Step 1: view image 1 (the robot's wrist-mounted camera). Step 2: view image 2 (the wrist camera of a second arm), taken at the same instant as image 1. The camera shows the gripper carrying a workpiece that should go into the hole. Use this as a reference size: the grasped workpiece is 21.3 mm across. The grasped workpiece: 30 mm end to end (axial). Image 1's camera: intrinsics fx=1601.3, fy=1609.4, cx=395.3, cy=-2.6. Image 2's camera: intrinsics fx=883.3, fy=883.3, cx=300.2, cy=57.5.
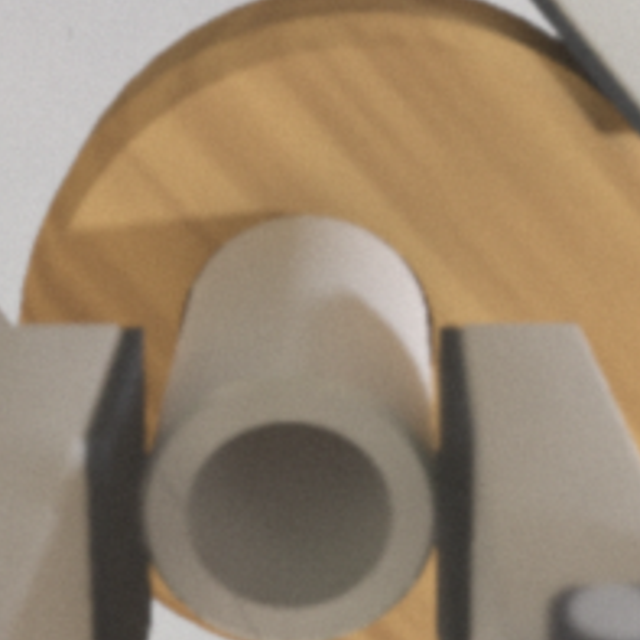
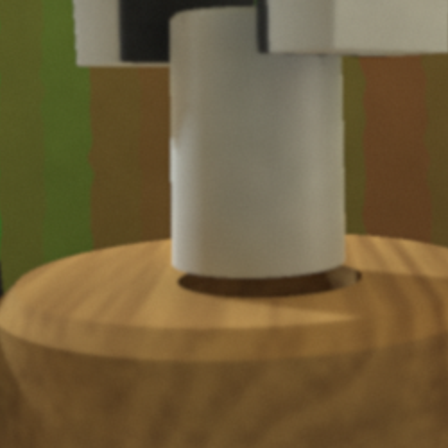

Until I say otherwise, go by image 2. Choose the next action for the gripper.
Shift the workpiece 1.3 mm to the right and 1.4 mm away from the viewer. Then slide it straight in.
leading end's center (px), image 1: [306, 329]
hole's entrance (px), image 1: [306, 338]
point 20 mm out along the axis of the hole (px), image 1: [297, 447]
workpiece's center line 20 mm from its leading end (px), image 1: [296, 442]
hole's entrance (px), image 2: [270, 277]
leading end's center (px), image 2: [259, 260]
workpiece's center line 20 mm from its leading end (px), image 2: [256, 98]
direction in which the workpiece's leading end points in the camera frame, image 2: [0.02, 1.00, -0.05]
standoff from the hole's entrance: 2.4 mm
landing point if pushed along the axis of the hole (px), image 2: [259, 279]
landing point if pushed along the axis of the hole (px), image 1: [307, 318]
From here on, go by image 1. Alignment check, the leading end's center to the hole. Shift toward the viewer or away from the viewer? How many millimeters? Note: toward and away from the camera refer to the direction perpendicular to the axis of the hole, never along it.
1.9 mm away
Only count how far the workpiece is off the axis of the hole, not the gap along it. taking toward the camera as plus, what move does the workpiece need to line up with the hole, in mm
-1.9 mm
